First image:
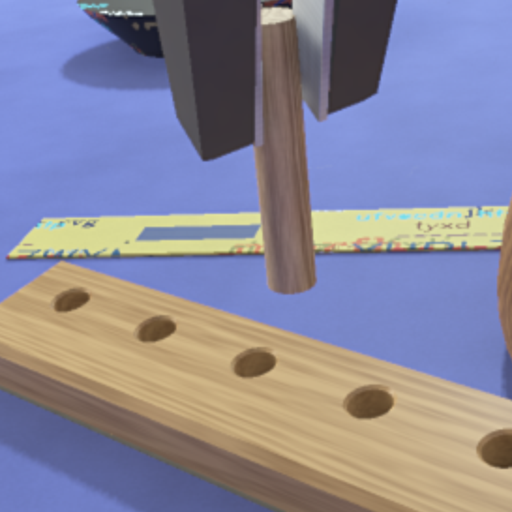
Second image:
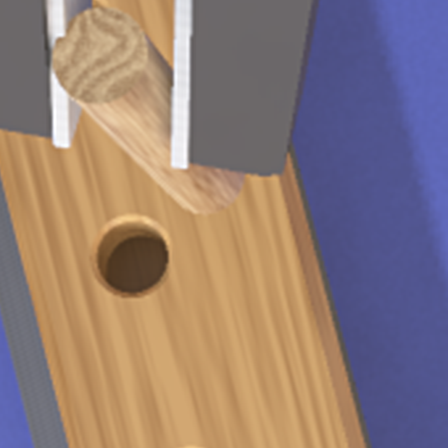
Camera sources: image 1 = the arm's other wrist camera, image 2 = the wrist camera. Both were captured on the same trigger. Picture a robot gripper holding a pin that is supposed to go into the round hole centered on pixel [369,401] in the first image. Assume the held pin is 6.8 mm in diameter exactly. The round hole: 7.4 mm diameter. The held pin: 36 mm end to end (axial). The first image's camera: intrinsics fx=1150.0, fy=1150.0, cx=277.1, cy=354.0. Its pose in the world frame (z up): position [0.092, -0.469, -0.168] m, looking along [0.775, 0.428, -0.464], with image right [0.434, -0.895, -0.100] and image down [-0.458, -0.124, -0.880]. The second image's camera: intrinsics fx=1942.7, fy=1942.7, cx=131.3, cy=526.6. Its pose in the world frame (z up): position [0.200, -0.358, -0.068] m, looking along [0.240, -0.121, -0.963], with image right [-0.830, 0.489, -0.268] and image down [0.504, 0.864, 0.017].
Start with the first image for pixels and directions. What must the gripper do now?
Swing the pin's tail end 7 degrees left and 3 degrees towards the camera, pivoting on its tip. Move the pin 7.1 mm right and 6.7 mm away from the camera. Then push it straight in.
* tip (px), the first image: [292, 282]
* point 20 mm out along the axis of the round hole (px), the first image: [346, 294]
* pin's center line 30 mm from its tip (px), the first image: [272, 67]
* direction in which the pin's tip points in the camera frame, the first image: [0.09, 0.84, 0.53]
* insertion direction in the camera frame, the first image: [0.21, 0.80, 0.56]
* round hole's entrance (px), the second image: [131, 256]
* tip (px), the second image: [206, 175]
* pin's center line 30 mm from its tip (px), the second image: [122, 81]
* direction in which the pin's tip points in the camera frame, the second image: [0.24, 0.05, 0.97]
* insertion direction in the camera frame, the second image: [0.11, 0.03, 0.99]
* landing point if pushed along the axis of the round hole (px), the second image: [225, 233]
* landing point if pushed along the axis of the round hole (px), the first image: [330, 438]
